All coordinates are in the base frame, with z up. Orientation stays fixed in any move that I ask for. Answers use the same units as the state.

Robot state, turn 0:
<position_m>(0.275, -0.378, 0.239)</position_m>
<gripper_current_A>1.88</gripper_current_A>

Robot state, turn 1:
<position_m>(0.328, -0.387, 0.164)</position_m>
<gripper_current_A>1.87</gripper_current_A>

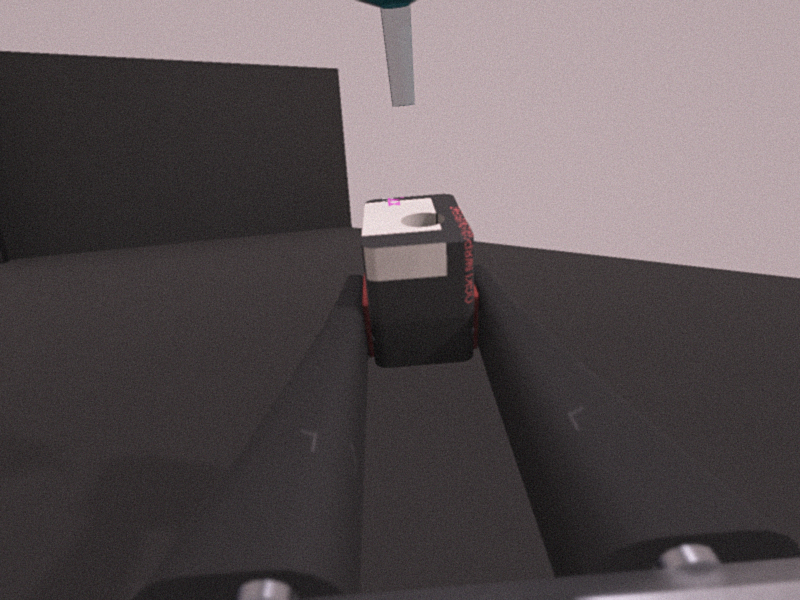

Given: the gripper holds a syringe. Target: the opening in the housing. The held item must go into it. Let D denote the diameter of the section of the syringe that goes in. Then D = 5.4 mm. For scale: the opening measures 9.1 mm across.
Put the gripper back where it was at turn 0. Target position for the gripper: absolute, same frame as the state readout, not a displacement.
(0.275, -0.378, 0.239)
